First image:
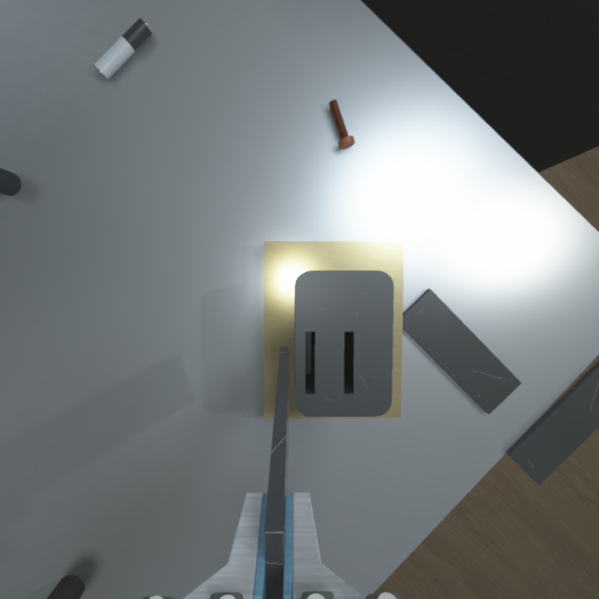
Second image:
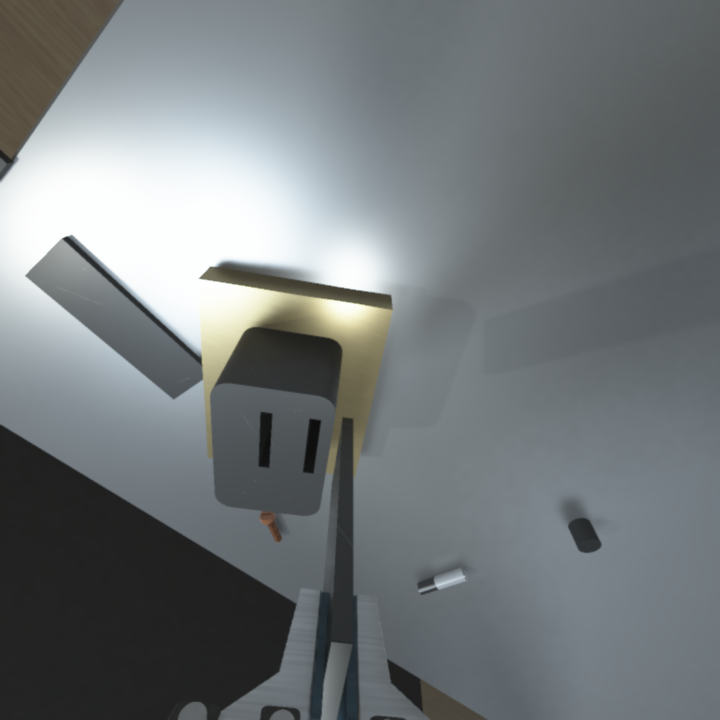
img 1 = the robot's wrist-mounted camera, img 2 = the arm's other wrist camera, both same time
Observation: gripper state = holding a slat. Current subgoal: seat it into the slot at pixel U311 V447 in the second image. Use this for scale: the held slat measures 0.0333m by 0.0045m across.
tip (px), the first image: (284, 375)
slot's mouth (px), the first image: (310, 362)
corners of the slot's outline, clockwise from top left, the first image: (305, 331), (315, 331), (314, 393), (305, 393)
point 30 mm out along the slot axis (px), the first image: (313, 379)
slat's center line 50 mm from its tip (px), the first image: (281, 443)
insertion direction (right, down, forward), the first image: [-0.02, -0.06, 1.00]
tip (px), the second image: (342, 451)
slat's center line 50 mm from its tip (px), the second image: (338, 534)
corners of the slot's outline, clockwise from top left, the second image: (309, 418), (321, 420), (313, 473), (302, 472)
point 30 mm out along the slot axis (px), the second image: (302, 503)
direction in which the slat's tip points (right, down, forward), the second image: [-0.02, -0.31, 0.95]
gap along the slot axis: 5 mm
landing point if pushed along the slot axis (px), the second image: (342, 443)
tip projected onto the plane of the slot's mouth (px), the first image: (285, 372)

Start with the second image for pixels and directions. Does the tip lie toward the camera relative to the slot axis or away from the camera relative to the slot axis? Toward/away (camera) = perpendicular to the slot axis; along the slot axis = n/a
toward

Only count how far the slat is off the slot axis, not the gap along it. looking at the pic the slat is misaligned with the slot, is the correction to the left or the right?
to the left

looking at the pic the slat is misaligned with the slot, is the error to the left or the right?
to the right

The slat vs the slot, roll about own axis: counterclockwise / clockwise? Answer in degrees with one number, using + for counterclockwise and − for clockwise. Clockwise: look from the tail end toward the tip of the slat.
0

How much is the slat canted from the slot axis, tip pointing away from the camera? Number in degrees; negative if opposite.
15

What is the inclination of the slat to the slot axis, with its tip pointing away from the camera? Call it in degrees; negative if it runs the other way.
15

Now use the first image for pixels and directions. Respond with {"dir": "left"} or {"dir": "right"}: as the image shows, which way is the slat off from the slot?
{"dir": "left"}

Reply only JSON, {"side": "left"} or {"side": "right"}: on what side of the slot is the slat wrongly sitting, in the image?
{"side": "left"}
